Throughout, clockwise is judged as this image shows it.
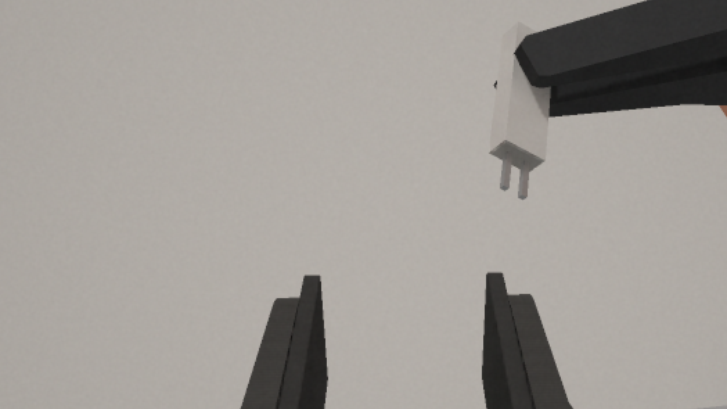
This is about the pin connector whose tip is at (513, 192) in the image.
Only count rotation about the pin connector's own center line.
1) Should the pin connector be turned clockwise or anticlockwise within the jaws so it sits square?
anticlockwise
